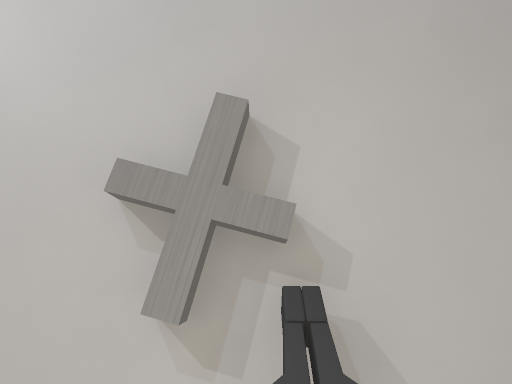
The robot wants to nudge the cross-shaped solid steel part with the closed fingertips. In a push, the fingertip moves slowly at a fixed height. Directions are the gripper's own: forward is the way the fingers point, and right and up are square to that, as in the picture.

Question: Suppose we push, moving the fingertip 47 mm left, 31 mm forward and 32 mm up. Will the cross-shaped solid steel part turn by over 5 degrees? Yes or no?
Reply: No
